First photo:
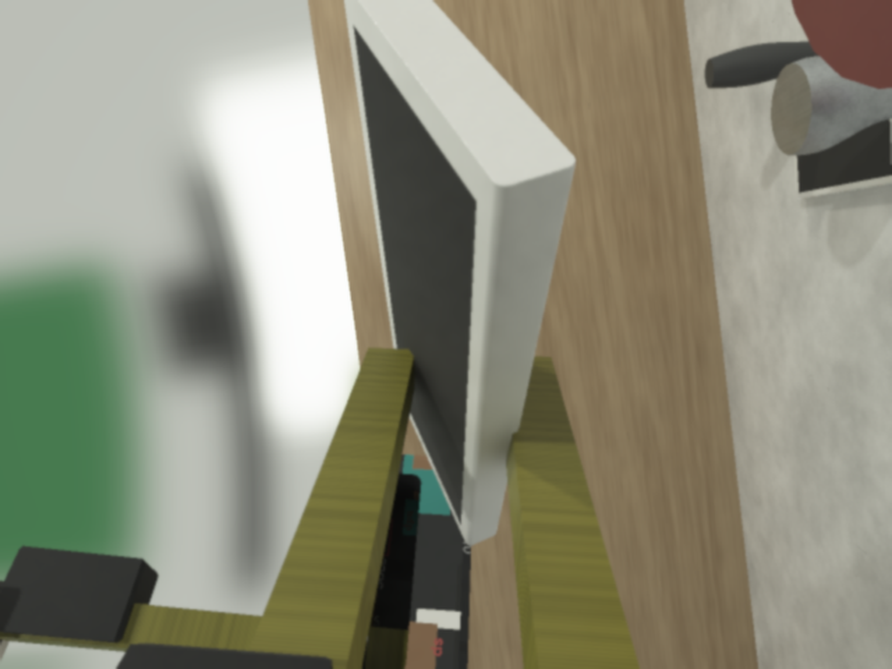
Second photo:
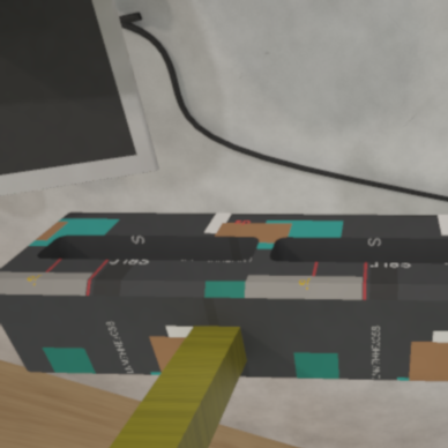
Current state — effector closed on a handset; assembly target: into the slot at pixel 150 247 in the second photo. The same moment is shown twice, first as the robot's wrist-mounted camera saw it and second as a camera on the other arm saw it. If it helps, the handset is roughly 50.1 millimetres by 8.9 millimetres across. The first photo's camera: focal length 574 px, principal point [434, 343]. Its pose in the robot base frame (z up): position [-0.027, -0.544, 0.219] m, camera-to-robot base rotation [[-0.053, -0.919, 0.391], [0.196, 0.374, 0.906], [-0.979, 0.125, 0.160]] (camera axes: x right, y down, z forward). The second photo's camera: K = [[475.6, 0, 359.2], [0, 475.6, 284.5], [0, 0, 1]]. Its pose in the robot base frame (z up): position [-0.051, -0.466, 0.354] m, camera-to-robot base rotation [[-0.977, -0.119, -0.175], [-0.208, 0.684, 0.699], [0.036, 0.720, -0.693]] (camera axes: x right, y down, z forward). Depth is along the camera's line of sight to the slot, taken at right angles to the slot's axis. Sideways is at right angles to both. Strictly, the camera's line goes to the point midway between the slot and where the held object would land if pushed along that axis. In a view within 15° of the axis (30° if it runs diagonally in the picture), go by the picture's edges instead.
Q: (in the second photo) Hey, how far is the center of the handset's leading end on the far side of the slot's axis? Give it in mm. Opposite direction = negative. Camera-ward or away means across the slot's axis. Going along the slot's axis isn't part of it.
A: 26

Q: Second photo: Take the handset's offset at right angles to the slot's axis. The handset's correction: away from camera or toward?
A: Toward the camera.

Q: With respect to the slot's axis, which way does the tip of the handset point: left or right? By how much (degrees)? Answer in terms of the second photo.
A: 0°

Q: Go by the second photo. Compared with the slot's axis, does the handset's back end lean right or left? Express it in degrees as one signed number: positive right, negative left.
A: 0

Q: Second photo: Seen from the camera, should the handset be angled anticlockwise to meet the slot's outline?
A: No

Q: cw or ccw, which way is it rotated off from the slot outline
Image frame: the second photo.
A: ccw

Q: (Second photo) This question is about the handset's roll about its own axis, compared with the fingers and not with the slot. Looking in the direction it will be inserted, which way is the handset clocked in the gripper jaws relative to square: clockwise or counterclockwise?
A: Counterclockwise

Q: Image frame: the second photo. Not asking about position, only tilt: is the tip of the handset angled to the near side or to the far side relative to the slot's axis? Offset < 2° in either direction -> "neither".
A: neither
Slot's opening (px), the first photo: [393, 563]
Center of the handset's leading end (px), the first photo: [445, 459]
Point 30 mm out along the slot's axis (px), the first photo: [384, 530]
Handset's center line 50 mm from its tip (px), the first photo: [443, 364]
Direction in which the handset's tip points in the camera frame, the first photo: [0.02, 0.57, 0.82]
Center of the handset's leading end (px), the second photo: [56, 180]
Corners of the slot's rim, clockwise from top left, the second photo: [32, 258], [59, 234], [261, 236], [250, 261]
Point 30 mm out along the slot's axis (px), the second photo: [113, 124]
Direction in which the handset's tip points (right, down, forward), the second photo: [0.01, 0.81, 0.58]
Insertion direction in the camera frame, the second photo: [0.01, 0.82, 0.57]
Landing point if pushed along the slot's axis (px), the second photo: [73, 222]
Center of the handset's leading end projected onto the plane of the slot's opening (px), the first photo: [444, 475]

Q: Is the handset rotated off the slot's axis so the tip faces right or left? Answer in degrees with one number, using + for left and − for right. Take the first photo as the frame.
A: -1

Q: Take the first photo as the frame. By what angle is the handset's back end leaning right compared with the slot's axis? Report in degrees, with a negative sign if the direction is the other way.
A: -1
